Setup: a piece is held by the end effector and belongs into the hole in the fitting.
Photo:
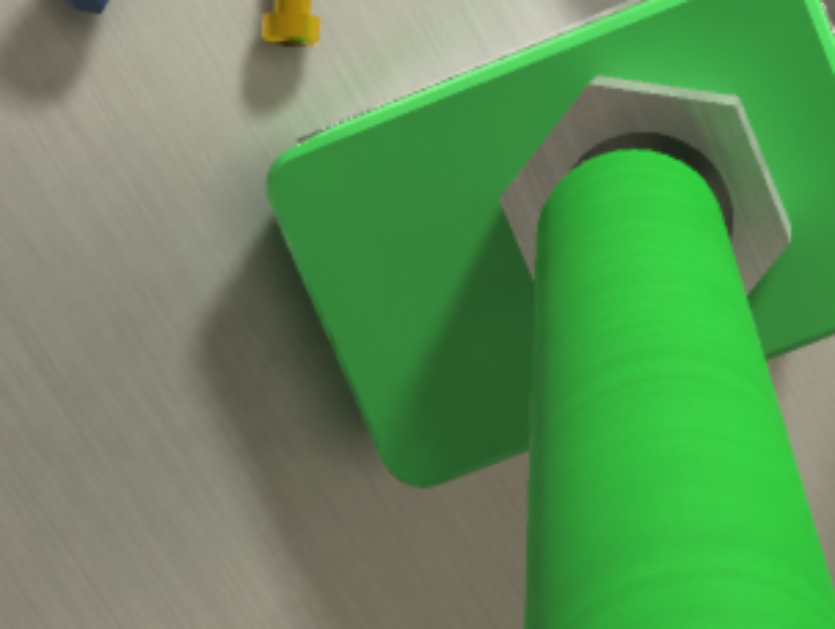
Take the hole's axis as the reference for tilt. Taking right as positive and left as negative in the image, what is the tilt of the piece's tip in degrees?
-10°
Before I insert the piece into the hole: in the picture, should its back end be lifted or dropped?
Lifted
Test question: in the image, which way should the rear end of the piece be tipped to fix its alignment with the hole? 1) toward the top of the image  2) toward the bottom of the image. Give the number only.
1
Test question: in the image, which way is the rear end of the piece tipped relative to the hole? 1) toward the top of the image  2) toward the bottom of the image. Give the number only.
2
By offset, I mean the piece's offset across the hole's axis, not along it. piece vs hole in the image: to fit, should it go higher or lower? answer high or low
low
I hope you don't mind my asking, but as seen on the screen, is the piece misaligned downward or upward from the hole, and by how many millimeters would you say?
Upward, 1 mm
